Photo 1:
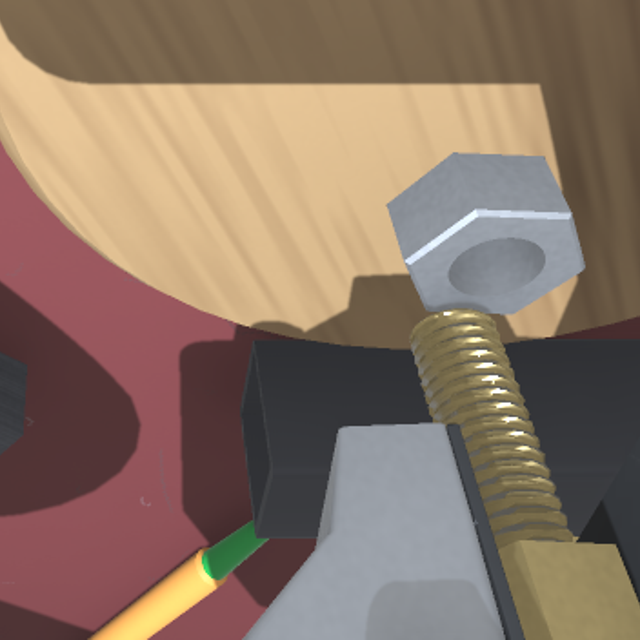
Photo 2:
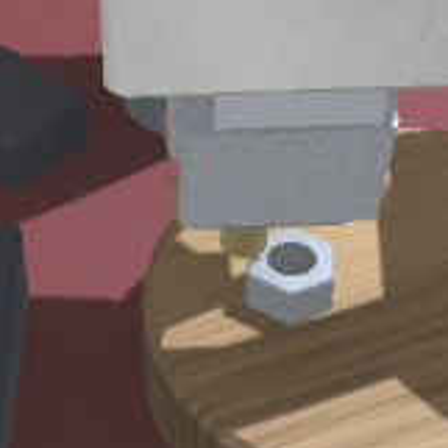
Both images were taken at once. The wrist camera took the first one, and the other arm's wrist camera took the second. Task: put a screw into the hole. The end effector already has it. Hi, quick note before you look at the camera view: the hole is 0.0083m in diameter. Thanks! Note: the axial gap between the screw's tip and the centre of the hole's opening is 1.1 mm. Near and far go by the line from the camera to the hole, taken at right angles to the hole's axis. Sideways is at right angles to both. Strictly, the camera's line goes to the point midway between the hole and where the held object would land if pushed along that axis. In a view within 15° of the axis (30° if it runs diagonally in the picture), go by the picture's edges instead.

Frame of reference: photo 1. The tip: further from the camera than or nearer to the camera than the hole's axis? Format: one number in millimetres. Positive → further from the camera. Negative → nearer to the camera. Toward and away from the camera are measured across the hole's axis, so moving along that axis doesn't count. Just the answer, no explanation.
+6.2
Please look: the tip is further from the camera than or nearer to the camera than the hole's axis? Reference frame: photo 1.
Further
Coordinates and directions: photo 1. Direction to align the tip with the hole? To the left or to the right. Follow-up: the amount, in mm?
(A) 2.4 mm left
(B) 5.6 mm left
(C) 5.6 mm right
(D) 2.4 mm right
C
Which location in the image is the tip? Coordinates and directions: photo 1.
[451, 331]
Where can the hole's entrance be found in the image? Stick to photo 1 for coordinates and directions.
[496, 268]
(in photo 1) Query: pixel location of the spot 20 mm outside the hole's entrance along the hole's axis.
[582, 487]
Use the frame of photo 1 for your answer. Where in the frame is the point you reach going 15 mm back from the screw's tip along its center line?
[502, 487]
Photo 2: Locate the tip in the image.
[243, 243]
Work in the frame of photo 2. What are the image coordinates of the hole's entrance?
[291, 258]
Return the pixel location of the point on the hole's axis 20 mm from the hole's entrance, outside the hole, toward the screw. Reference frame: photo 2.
[296, 164]
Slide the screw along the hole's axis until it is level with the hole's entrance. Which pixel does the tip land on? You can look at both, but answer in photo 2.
[243, 248]
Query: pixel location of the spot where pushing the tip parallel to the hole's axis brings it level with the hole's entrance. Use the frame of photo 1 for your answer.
[448, 321]
